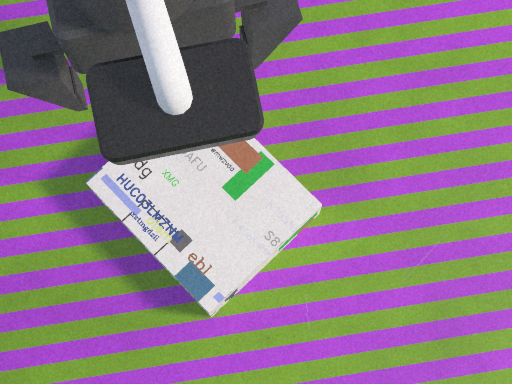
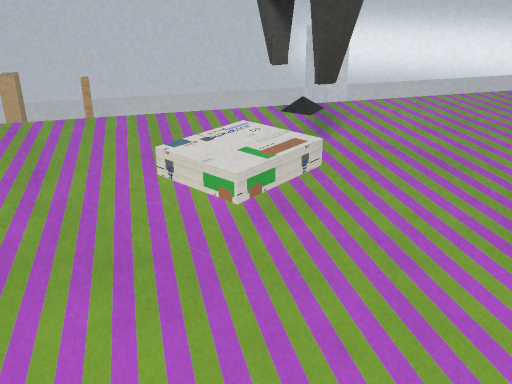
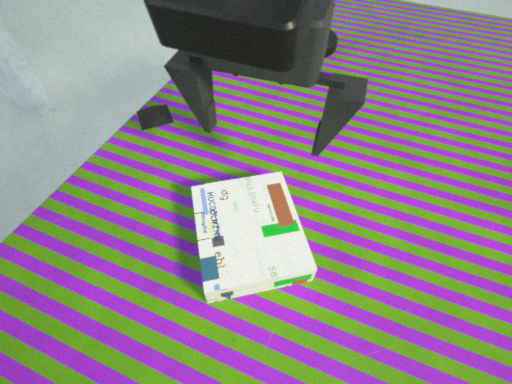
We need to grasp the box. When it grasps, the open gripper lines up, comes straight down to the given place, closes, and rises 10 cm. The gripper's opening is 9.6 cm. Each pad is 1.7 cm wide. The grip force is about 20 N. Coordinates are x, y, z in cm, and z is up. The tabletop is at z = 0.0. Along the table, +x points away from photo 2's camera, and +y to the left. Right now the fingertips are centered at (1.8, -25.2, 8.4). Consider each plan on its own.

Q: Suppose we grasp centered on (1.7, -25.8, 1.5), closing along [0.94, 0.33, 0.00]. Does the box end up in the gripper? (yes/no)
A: no

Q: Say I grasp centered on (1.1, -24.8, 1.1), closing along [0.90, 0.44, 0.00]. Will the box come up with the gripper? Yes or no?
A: No

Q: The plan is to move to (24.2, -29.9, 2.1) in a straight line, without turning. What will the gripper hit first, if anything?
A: Nothing

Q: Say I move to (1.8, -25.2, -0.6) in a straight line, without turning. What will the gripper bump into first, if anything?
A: The table

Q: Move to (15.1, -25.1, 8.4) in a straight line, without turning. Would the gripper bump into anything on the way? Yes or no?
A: No
